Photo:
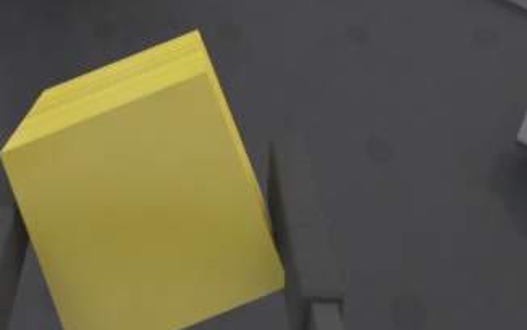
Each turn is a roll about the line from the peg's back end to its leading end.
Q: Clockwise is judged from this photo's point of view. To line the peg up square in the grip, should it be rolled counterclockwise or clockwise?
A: clockwise
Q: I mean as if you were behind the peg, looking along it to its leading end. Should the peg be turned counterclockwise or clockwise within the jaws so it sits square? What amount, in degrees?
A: clockwise, 21°
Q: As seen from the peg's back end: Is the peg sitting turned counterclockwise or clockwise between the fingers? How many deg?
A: counterclockwise, 21°
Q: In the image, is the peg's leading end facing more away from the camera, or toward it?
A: away
